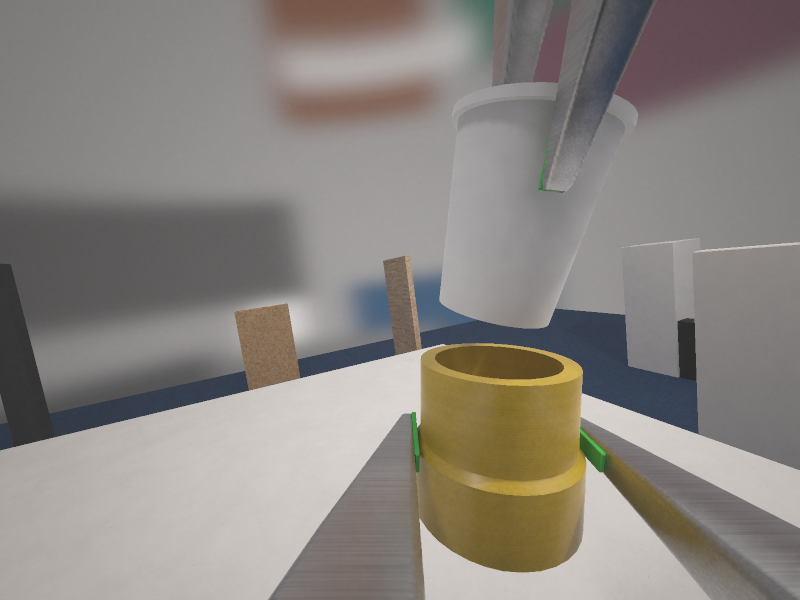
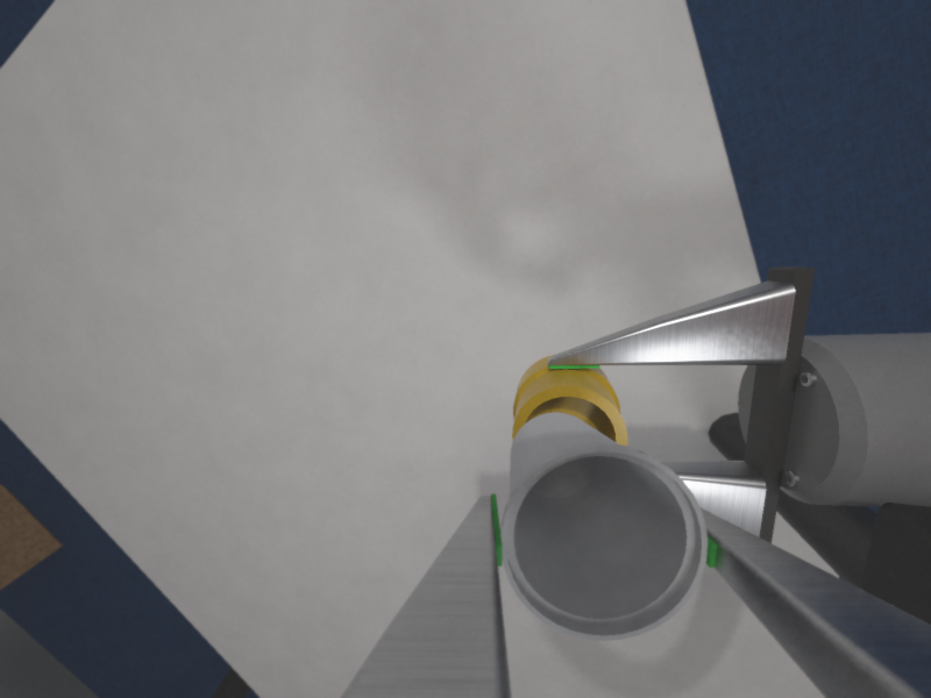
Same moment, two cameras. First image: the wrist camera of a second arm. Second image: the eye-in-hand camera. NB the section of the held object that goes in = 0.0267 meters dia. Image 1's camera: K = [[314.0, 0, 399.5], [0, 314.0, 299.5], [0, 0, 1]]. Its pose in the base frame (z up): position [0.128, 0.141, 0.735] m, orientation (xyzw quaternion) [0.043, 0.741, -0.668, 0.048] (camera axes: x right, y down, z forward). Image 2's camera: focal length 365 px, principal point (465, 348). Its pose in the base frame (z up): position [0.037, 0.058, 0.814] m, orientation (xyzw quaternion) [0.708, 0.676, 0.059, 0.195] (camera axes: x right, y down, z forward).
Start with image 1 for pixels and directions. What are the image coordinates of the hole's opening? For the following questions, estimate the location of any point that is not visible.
(495, 359)

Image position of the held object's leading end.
(491, 309)

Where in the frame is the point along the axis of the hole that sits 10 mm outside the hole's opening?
(496, 318)

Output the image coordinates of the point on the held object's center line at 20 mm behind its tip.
(511, 228)

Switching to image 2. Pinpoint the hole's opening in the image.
(568, 438)

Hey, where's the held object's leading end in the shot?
(555, 456)

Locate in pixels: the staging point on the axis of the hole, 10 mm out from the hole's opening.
(569, 454)

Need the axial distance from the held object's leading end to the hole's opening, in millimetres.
11.7

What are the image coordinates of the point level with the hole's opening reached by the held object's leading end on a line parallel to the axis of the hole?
(554, 438)

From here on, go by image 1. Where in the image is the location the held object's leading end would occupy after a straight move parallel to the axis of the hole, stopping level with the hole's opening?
(490, 355)

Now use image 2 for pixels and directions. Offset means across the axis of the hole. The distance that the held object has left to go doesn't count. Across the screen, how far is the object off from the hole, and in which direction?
4.2 mm to the left

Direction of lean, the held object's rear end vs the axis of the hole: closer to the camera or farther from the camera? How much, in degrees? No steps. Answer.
8° closer

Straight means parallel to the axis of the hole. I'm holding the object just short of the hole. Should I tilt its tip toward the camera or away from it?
Toward the camera.

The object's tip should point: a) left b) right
b

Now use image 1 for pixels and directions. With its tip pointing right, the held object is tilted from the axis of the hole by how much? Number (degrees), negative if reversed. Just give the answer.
-11

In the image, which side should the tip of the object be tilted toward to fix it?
Right
